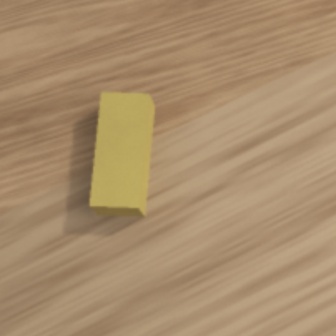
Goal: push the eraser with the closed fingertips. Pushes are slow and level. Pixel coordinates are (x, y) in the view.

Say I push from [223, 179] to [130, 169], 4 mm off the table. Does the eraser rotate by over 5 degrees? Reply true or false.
true
